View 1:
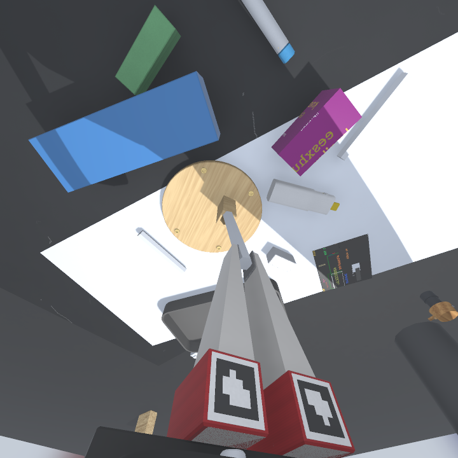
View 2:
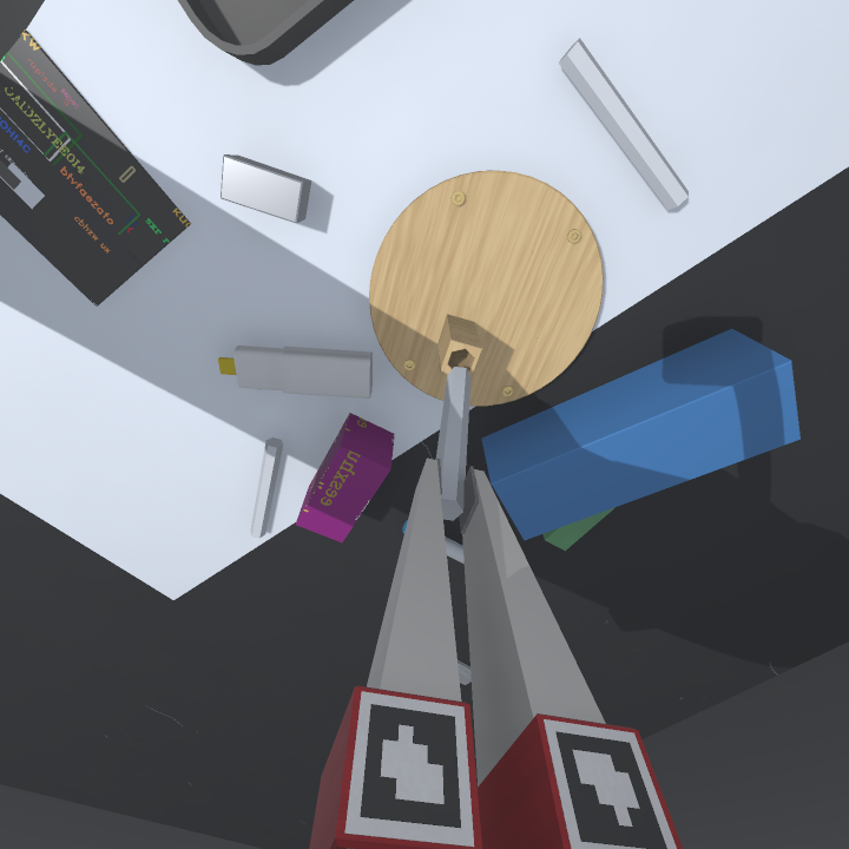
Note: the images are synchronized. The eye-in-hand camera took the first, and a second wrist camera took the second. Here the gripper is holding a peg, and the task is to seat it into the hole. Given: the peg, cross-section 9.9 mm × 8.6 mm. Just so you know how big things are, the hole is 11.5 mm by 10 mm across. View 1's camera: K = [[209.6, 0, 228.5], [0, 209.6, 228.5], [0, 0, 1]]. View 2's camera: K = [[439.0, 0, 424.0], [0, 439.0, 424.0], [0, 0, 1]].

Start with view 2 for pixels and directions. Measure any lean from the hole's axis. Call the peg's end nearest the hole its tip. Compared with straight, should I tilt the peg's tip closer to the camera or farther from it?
Farther from the camera.

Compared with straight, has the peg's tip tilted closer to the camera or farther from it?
Closer to the camera.

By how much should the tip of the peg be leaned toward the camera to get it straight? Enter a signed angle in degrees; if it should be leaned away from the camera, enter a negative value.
-5°

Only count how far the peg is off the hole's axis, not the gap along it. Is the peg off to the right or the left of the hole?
It's off to the left.

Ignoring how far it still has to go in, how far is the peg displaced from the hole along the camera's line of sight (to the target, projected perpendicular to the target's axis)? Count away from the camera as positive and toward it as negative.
+5.3 mm

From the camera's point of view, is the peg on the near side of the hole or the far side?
The far side.

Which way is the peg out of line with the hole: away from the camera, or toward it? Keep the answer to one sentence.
It is out of line away from the camera.

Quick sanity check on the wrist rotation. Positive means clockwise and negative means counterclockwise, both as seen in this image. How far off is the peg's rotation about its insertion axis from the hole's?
17°

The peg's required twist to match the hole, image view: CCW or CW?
CCW

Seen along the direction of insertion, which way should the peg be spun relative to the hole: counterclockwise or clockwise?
It should be spun counterclockwise.

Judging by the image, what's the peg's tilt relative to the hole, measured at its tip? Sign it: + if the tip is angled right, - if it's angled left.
8°
